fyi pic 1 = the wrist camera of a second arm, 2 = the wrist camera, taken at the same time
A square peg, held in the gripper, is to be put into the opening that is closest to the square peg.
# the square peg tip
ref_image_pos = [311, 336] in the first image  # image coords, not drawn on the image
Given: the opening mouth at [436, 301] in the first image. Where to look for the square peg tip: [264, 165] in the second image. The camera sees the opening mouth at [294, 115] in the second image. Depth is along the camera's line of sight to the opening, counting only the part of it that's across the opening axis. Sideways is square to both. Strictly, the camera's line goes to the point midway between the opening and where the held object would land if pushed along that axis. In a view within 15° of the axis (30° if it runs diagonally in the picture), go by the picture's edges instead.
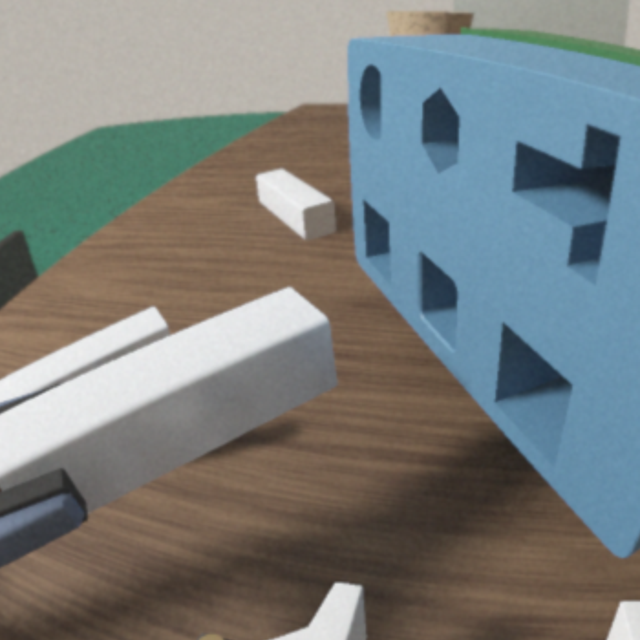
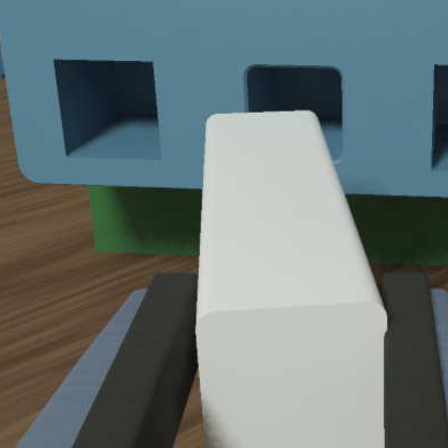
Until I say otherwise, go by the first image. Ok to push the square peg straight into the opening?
Not yet. Swing the square peg's back end 7° up in the image and 11° away from the camera, pivoting on its tip. Then guide it straight in.
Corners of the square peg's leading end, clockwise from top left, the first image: [287, 284], [329, 319], [338, 389], [297, 350]
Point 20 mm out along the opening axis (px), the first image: [360, 322]
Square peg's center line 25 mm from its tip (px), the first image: [212, 382]
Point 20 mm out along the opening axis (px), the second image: [276, 145]
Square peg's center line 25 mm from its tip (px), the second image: [271, 218]
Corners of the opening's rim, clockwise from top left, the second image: [245, 67], [341, 69], [342, 162], [250, 159]
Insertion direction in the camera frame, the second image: [0.10, -0.40, 0.91]
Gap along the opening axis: 32.0 mm
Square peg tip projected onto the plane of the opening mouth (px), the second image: [295, 115]
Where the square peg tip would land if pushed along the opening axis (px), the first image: [436, 301]
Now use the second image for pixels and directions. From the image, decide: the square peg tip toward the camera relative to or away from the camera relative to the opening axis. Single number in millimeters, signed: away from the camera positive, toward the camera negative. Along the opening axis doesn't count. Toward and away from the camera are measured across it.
-0.1
